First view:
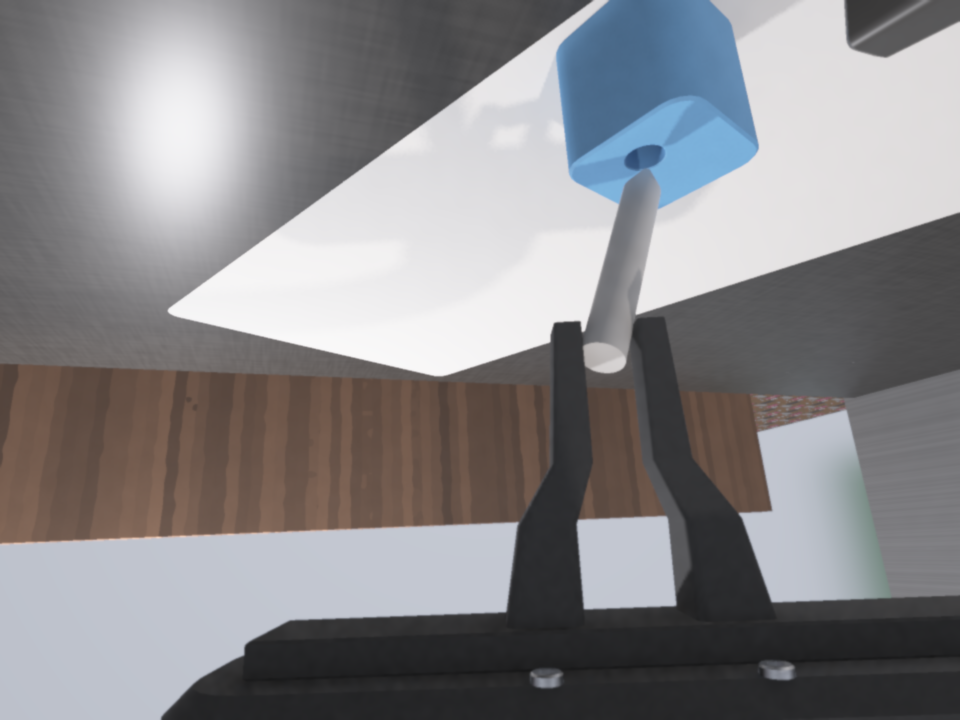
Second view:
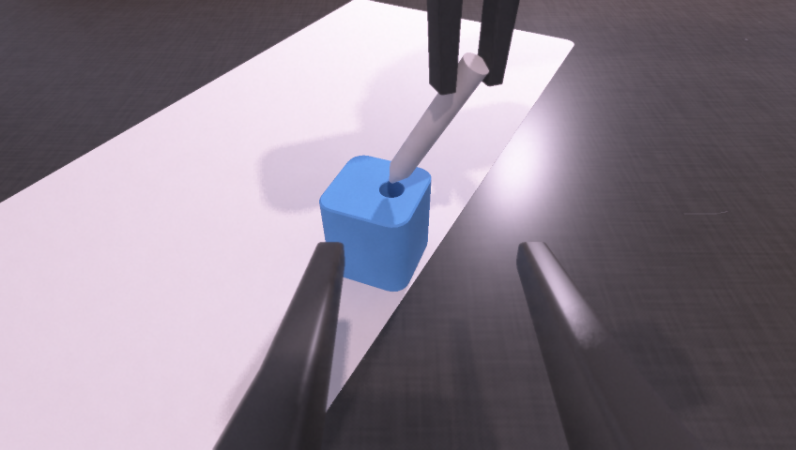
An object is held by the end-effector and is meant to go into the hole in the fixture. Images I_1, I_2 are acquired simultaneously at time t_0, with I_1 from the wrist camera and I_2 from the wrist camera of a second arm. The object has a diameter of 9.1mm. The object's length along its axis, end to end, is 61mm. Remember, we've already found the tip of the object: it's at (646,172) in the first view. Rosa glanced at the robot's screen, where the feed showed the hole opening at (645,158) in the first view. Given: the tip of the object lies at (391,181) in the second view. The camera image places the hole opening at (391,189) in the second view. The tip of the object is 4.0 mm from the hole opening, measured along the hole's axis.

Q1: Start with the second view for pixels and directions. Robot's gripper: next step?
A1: Swing the object's tail end 25.1° left and 12.2° away from the camera, pivoting on its tip. Then push it straight in.
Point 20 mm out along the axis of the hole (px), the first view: (656,228)
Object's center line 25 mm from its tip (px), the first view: (630,236)
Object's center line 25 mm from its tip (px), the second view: (420,140)
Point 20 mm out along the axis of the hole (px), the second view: (390,147)
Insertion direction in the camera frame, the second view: [0.00, 0.72, 0.69]
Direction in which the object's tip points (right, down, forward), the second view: [-0.43, 0.51, 0.75]
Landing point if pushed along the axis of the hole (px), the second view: (391,188)
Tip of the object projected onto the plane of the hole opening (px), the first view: (644,158)
